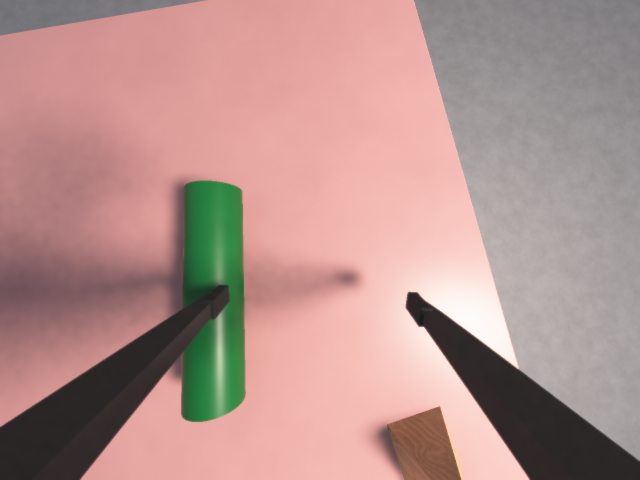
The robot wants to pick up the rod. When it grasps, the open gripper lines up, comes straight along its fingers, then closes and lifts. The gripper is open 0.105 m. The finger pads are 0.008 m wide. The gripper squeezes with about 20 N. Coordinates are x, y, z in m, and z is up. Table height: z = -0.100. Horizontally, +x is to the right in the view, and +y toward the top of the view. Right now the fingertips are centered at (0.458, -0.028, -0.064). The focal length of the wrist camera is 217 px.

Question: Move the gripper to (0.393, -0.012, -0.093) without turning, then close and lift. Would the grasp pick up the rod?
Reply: Yes

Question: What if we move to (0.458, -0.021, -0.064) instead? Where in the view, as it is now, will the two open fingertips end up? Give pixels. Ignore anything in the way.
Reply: (230, 281) and (405, 287)

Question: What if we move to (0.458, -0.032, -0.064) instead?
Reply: (229, 299) and (406, 306)
